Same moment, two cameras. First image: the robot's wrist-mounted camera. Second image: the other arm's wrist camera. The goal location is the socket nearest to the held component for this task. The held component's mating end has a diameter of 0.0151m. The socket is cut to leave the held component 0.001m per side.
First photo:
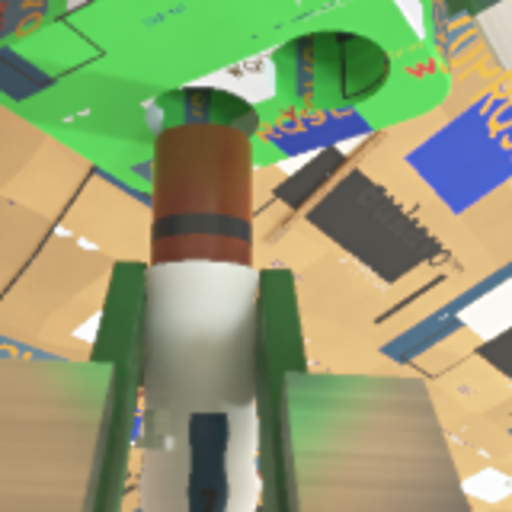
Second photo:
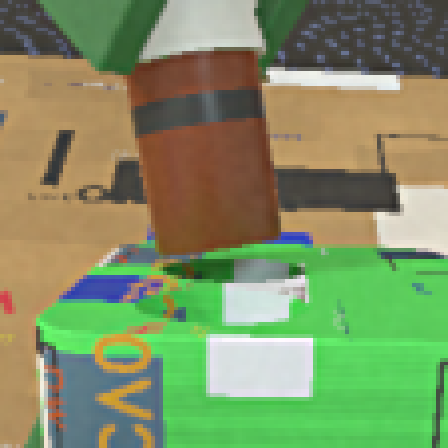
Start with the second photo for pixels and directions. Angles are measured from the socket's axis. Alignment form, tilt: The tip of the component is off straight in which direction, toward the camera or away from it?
The tip is off straight by 6° toward the camera.

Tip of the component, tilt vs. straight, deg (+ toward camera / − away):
6°

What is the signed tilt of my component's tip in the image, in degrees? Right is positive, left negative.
9°

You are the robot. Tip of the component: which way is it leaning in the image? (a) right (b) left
a

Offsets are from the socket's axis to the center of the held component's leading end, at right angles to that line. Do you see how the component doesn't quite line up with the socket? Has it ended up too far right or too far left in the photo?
It's ended up too far left.

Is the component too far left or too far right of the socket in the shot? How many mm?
Left, 2 mm

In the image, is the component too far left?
Yes

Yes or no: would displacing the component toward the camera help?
Yes

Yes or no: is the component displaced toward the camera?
No
